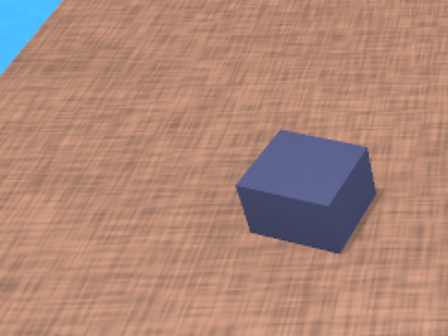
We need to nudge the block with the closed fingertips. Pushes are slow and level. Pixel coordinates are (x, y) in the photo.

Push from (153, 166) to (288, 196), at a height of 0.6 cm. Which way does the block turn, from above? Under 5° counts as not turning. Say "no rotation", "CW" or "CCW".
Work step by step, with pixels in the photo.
In the photo, it goes mostly right.
The center of mass is at (309, 189). Projected to the push's height, it's at (312, 201).
The push's line passes through the center of mass.
Pushing right, through the center of mass, slides it with almost no turn.
Answer: no rotation
